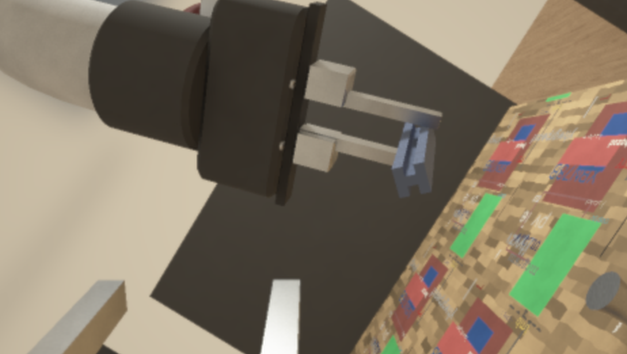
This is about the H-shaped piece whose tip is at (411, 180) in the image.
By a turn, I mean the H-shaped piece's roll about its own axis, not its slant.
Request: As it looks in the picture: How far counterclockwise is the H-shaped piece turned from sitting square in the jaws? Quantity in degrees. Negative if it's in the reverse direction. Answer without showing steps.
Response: 29
